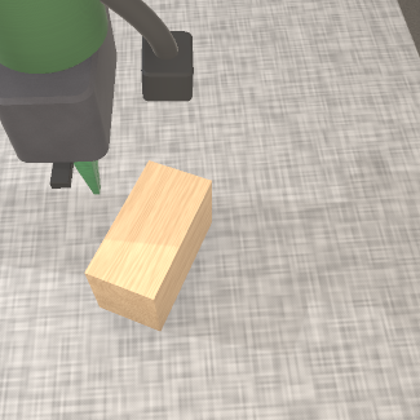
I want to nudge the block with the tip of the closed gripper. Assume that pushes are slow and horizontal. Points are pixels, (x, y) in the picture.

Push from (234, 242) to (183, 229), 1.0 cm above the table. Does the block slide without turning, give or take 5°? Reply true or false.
false
